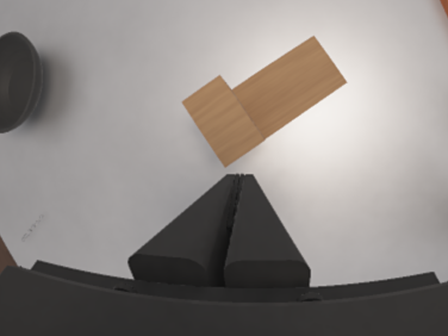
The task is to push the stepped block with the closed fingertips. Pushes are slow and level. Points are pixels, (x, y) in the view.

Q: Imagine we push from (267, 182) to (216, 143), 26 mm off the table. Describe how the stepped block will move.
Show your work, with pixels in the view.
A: In the view, it goes mostly left.
The center of mass is at (251, 110).
The push's line passes below the center of mass.
Pushing left, below the center of mass, turns it clockwise.
Answer: It slides, and turns clockwise by about 25° (seen from above).
